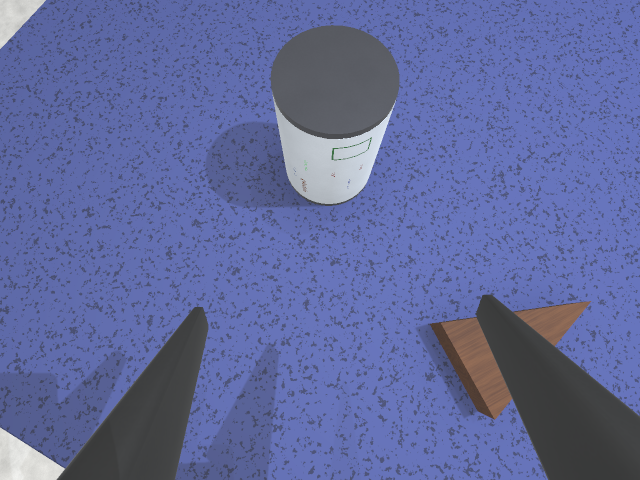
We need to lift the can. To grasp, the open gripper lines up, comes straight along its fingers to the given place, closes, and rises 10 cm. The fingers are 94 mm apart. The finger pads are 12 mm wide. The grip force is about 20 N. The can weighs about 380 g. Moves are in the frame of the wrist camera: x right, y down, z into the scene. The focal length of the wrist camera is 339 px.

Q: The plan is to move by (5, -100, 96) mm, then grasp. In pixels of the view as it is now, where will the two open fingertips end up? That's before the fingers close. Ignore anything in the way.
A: (265, 121) and (415, 116)

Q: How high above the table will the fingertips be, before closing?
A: 88 mm

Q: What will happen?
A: It's held firmly, and lifts cleanly.

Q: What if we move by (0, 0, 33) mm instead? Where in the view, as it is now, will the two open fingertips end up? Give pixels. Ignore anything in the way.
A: (231, 299) and (443, 290)
